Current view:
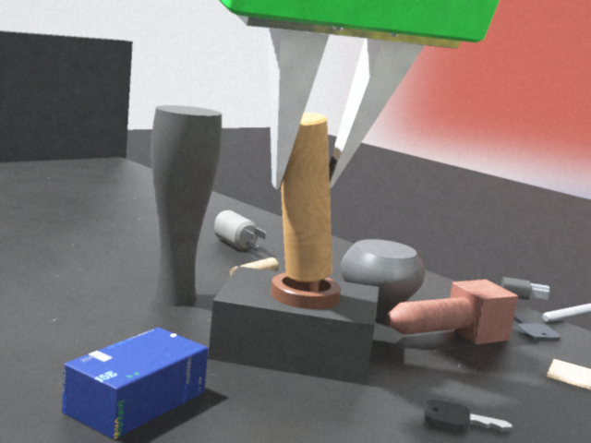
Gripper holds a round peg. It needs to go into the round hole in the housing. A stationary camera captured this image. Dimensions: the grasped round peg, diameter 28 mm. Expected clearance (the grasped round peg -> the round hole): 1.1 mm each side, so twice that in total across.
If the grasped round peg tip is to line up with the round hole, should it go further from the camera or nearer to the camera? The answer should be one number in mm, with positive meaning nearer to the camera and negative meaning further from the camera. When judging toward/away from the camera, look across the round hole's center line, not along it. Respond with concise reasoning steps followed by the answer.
Bottom at [309, 273], round hole at [306, 283]
Gap along the axis ≈ 6.4 mm
Pushed straight in, it lands at [307, 283]
Its miss has a component of 0.3 px nearer to the camera
Scale that way ≈ 0.54 px/mm
Offset = 0.3 / 0.54 = 0.6 mm
Final answer: -0.6
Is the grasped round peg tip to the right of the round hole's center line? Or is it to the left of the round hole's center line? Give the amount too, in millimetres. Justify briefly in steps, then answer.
Bottom at [309, 273], round hole at [306, 283]
Gap along the axis ≈ 6.4 mm
Pushed straight in, it lands at [307, 283]
Its miss has a component of 1.4 px to the right
Scale that way ≈ 1.66 px/mm
Offset = 1.4 / 1.66 = 0.8 mm
Final answer: 0.8 mm right
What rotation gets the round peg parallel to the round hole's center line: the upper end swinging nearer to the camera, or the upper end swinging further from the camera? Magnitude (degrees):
5° further
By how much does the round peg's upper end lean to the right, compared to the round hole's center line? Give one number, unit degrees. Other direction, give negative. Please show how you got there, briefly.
Bottom at [309, 273]
50 mm back along its center line: [305, 194]
If it were straight, that would be at [319, 193]
The difference has a component of 13.1 px to the left
At about 1.72 px/mm, that's 13.1 / 1.72 = 7.6 mm
Its upper end leans asin(7.6 / 50) = 9° that way, so its bottom points to the right
Final answer: -9
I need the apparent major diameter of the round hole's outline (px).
50
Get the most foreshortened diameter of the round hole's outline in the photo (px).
16
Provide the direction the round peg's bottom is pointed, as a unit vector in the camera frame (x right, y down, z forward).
[0.05, 0.94, 0.33]
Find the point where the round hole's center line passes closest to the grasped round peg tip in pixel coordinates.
[307, 273]
